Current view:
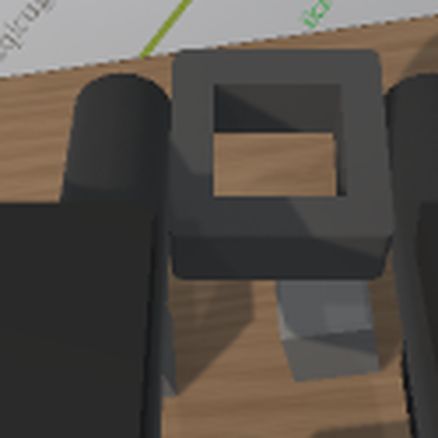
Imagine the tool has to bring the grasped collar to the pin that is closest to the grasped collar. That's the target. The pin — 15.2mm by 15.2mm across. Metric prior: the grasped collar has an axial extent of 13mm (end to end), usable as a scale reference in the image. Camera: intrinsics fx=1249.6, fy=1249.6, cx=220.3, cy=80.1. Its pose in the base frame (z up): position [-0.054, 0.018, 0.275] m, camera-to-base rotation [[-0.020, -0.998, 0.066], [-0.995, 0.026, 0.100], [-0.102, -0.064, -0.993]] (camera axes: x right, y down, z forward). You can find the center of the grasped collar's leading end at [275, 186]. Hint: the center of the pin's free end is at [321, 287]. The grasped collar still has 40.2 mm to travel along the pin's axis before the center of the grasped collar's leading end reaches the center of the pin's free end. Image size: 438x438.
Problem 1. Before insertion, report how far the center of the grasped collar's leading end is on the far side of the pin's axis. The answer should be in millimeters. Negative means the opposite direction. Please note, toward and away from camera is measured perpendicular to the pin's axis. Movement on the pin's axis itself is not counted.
-0.3

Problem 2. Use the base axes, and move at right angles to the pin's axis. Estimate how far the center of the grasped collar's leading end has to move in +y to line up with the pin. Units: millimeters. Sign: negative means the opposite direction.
-2.9

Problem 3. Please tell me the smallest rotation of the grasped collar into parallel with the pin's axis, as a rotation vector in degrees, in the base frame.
[-8, -2, 4]

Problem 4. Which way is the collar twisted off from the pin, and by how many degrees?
Clockwise, 4.1°

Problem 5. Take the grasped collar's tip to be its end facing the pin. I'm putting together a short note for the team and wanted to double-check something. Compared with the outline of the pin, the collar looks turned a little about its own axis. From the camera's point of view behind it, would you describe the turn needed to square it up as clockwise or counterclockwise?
Counterclockwise

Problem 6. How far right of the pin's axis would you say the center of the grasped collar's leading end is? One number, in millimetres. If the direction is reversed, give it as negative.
-3.1

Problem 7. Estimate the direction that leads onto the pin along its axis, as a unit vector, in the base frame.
[-0.45, -0.05, -0.89]

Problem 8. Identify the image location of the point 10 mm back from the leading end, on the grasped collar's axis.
[278, 150]

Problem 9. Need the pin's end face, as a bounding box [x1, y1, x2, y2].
[276, 244, 367, 331]

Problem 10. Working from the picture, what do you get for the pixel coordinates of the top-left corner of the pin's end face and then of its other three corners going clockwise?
[276, 255], [356, 244], [367, 321], [284, 331]

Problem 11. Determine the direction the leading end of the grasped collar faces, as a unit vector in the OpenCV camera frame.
[0.00, 0.54, 0.84]

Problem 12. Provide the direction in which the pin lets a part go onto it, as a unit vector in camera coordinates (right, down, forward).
[0.15, 0.51, 0.85]

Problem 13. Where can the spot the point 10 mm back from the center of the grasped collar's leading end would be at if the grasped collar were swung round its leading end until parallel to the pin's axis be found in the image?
[266, 152]

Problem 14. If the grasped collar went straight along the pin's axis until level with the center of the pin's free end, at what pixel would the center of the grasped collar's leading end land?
[303, 293]

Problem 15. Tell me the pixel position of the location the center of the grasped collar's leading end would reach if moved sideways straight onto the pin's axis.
[296, 179]
